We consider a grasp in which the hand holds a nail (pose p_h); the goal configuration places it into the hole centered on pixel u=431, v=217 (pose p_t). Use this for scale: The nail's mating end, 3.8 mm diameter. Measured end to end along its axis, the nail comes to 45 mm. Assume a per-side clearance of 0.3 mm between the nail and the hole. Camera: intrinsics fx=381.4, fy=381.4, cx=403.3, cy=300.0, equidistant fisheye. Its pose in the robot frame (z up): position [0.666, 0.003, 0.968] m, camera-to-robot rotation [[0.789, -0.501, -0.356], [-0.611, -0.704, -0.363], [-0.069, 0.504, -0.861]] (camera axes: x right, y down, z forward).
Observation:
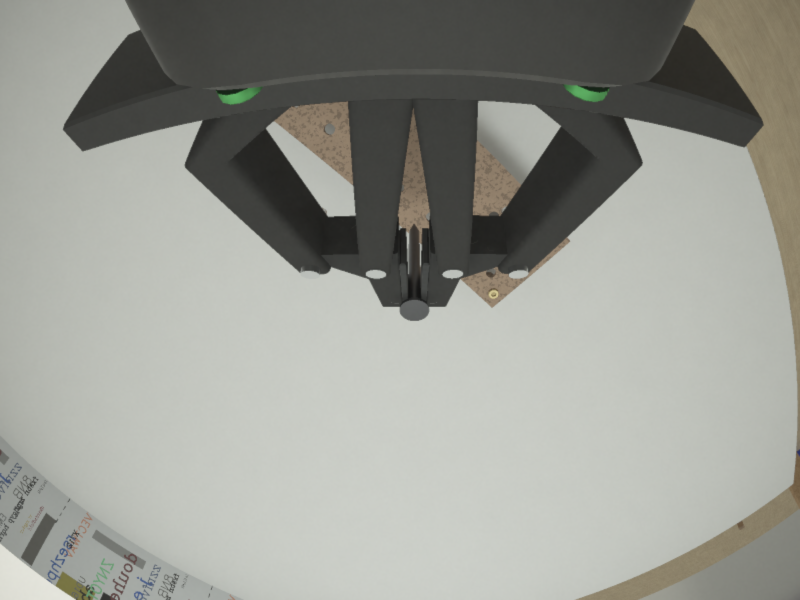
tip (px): [414, 224]
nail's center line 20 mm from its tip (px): [414, 256]
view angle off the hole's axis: 18°
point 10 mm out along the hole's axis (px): [431, 225]
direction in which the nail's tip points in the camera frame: [0.02, -0.68, 0.73]
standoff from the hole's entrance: 10.2 mm
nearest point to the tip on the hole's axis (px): [431, 225]
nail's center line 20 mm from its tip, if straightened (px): [411, 244]
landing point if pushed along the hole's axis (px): [415, 215]
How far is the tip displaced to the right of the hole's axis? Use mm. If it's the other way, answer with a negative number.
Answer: -6.4
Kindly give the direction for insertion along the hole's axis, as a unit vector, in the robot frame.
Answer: [0.00, 0.00, -1.00]
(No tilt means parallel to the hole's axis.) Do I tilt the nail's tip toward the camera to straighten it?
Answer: No.
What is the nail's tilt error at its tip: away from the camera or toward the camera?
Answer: The tip is off by 13° toward the camera.
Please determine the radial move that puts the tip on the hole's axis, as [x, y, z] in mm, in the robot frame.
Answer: [4.8, -4.2, 0.0]
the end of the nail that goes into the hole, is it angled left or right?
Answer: left
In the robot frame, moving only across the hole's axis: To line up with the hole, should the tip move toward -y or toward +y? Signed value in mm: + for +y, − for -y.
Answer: -4.2
